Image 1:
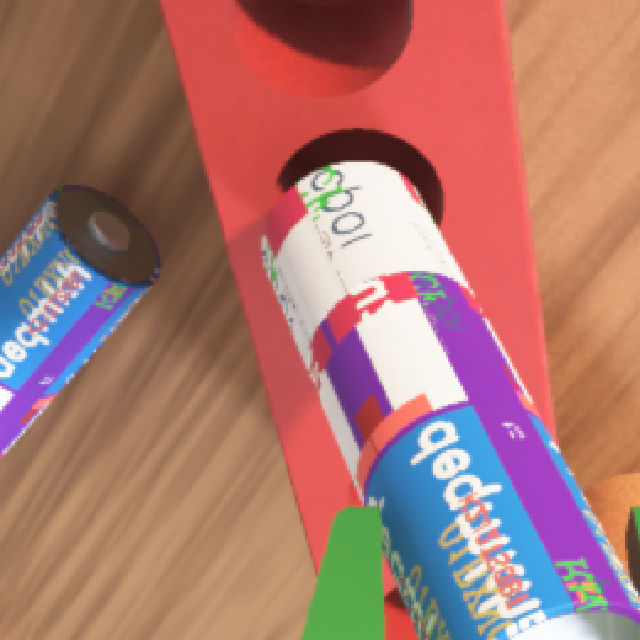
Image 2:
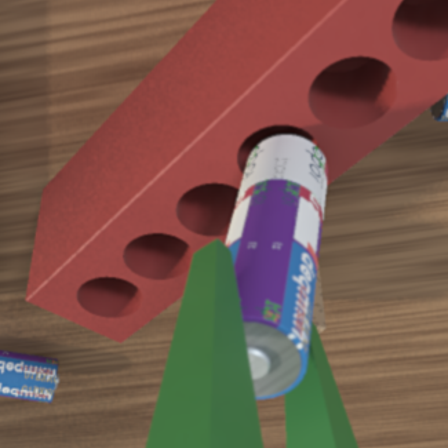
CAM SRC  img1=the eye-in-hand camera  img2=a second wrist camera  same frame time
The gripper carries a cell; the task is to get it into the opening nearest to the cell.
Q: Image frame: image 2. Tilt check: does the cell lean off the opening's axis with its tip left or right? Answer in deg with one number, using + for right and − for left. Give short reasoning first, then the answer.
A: Tip at (286, 171)
50 mm back along its center line: (261, 305)
If it were straight, that would be at (304, 354)
The difference has a component of 37.2 px left
At about 5.46 px/mm, that's 37.2 / 5.46 = 6.8 mm
Its tail end leans asin(6.8 / 50) = 8° that way, so its tip points right
Final answer: 8
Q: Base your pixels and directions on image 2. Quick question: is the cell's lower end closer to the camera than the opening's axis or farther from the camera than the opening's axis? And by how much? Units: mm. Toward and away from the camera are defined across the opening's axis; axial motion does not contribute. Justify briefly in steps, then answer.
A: Image 2: tip at (286, 171), opening at (277, 156)
Image 1: tip at (342, 234), opening at (358, 205)
Let g be the gap along the axis, d the offset away from image 2's camera, and s the offset to the right in image 2
s ≈ 1.7 mm
In image 2 it looks 3.4 mm out along the axis: 0.67 g + 0.74 d = 3.4
In image 1 it looks 3.2 mm out along the axis: 0.54 g - 0.42 d + 0.73 s = 3.2
Solving: g = 4.2 mm, d = 0.8 mm
Final answer: 0.8 mm farther
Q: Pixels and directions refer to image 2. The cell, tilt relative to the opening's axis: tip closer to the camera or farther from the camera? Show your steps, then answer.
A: Tip at (286, 171)
50 mm back along its center line: (261, 305)
If it were straight, that would be at (304, 354)
The difference has a component of 41.8 px closer to the camera
At about 3.16 px/mm, that's 41.8 / 3.16 = 13.2 mm
Its tail end leans asin(13.2 / 50) = 15° that way, so its tip points farther from the camera
Final answer: Farther
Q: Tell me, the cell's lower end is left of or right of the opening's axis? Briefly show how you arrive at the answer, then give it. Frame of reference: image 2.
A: Tip at (286, 171), opening at (277, 156)
Gap along the axis ≈ 4.2 mm
Pushed straight in, it lands at (285, 158)
Its miss has a component of 7.5 px right
Scale that way ≈ 4.42 px/mm
Offset = 7.5 / 4.42 = 1.7 mm
Final answer: Right
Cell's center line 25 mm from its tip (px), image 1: (412, 378)
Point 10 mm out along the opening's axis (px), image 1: (356, 258)
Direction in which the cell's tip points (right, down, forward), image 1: [-0.26, -0.71, 0.66]
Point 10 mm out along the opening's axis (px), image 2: (280, 187)
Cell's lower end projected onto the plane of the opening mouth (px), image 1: (343, 212)
